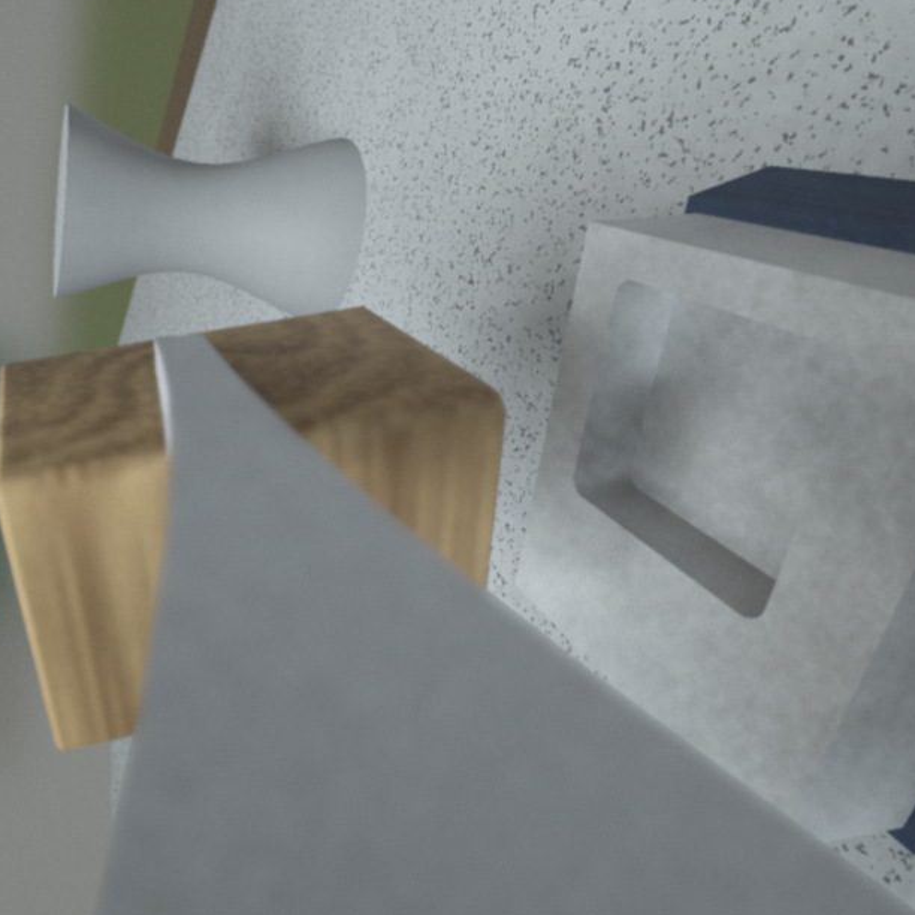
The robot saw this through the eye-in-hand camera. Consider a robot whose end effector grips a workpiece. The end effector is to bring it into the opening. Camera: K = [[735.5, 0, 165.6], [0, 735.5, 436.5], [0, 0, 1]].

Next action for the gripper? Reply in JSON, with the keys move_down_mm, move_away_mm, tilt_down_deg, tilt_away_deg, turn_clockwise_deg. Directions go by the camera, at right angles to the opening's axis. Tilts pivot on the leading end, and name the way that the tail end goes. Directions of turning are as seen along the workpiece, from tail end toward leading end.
{"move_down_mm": 0.0, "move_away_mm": 0.1, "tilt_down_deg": -4, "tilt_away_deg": -1, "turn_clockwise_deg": 0}
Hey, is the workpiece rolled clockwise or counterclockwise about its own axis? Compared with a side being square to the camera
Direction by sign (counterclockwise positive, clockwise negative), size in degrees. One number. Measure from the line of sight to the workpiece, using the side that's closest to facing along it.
-33
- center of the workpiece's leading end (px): (417, 468)
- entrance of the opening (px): (682, 437)
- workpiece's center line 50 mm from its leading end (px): (107, 527)
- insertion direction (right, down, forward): [0.99, -0.11, 0.13]
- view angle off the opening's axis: 48°
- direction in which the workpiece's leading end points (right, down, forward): [0.98, -0.17, 0.11]
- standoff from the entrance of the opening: 47.3 mm
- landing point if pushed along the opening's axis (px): (683, 437)
